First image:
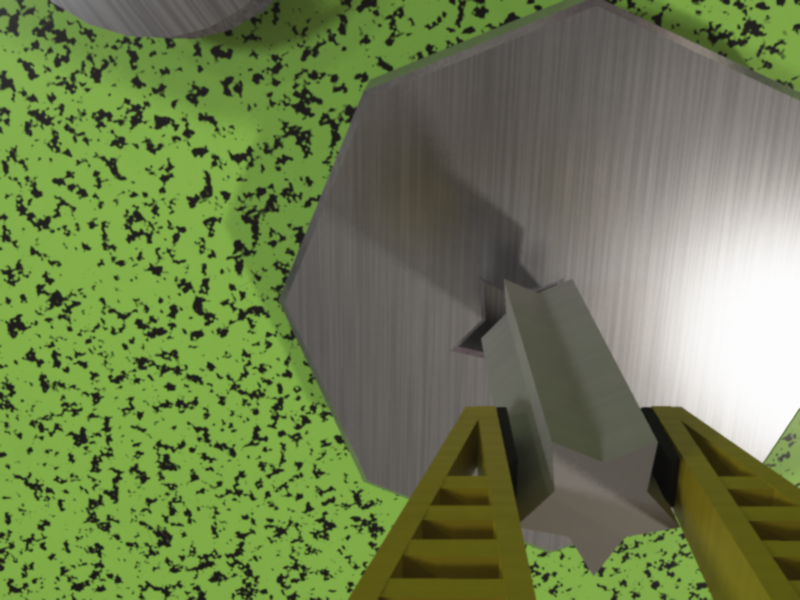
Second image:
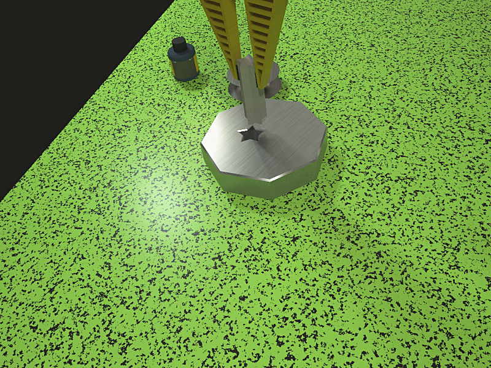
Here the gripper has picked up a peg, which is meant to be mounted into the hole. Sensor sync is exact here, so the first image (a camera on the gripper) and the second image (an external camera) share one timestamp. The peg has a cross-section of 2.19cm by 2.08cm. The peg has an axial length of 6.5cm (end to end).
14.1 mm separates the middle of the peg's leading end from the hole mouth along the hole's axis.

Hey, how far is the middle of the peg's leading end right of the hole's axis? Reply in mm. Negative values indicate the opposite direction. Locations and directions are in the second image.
6.6
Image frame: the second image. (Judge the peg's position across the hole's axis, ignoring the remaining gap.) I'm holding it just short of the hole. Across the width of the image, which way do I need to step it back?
To the left.
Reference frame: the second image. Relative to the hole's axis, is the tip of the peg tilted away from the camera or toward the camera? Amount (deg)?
away, 1°
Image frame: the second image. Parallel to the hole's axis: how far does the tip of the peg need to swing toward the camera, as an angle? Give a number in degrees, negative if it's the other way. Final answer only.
1
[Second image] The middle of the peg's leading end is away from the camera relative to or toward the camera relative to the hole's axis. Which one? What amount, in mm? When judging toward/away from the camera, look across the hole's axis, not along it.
away, 4.2 mm
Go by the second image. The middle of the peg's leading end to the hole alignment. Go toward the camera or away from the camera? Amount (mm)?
toward, 4.2 mm
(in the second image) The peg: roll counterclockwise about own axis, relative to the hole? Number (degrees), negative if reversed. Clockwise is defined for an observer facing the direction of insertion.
1
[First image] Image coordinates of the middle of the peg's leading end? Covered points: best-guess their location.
(535, 322)
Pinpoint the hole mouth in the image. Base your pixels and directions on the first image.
(517, 331)
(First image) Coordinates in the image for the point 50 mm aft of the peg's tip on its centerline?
(579, 447)
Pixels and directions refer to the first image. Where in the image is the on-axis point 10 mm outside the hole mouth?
(523, 349)
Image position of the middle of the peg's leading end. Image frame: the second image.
(255, 118)
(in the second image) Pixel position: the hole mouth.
(251, 133)
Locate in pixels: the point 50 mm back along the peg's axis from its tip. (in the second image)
(250, 75)
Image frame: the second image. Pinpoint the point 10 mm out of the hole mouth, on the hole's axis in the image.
(249, 125)
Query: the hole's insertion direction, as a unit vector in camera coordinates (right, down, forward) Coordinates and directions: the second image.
[0.11, 0.68, 0.73]
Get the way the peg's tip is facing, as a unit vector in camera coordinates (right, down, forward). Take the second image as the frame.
[0.12, 0.67, 0.73]
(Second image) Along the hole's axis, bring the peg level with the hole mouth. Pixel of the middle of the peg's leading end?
(257, 129)
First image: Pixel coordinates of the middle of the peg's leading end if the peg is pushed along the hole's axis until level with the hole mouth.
(527, 299)
